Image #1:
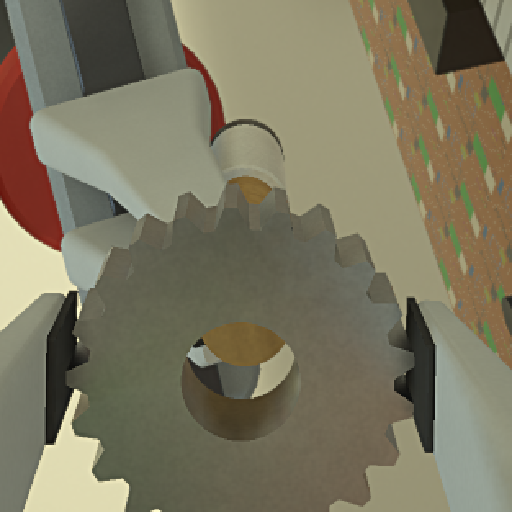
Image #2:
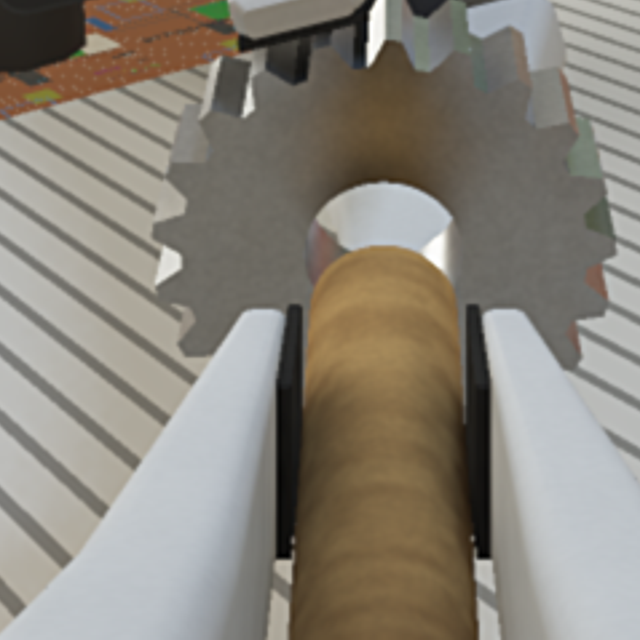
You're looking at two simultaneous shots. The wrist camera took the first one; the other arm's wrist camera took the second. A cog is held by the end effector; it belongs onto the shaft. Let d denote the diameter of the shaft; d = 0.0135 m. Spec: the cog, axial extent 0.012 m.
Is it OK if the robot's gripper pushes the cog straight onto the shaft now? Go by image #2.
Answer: Yes. It's lined up and straight, so guide it straight on.
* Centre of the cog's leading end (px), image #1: (241, 344)
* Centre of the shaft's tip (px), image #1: (244, 320)
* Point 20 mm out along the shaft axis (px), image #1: (244, 377)
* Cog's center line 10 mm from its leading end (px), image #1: (240, 374)
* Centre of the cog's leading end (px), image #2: (383, 255)
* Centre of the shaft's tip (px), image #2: (383, 311)
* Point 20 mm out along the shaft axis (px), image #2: (383, 199)
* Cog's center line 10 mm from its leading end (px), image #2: (384, 202)
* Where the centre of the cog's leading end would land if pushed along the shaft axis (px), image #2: (383, 305)
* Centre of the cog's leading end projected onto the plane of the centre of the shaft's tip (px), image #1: (241, 321)
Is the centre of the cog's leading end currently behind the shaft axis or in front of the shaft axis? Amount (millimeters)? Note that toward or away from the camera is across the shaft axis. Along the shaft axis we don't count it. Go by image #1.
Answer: Behind, 0.1 mm
